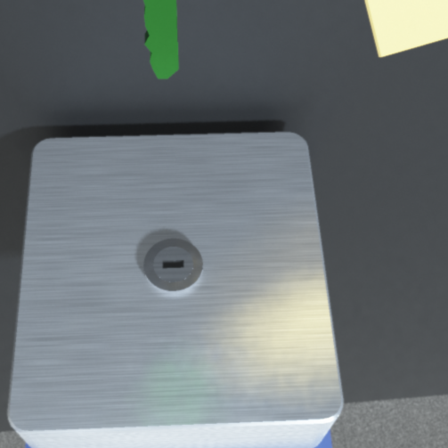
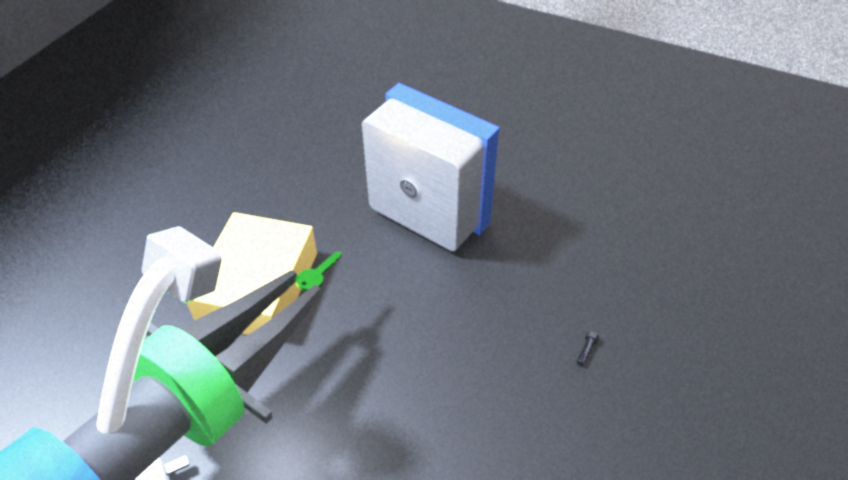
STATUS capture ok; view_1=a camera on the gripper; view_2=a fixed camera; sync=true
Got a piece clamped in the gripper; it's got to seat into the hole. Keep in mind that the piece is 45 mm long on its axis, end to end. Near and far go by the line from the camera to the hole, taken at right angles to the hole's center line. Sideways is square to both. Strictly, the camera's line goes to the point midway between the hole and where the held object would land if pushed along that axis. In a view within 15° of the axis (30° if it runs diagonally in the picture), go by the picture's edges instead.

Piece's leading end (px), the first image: [162, 73]
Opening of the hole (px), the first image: [173, 264]
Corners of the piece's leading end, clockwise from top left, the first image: [158, 68], [167, 68], [167, 78], [158, 78]
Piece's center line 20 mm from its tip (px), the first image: [158, 3]
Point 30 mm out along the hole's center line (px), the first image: [170, 214]
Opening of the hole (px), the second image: [408, 188]
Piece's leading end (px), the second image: [340, 253]
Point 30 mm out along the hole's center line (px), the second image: [386, 210]
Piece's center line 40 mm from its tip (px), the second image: [305, 284]
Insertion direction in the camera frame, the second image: [0.58, -0.61, 0.53]
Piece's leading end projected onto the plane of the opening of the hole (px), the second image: [408, 188]
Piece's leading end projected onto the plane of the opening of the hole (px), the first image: [173, 266]
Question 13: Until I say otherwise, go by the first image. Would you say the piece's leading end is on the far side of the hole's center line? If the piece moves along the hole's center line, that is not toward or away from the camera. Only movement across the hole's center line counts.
No
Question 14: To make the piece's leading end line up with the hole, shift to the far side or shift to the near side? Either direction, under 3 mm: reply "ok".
ok
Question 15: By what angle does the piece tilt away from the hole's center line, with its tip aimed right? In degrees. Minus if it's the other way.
0
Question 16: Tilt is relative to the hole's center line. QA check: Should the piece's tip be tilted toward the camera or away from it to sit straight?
The tip should be tilted 5° toward the camera.
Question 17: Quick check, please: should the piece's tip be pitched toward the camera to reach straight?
Yes
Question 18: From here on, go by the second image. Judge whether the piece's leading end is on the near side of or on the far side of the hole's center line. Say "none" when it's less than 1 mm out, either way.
none
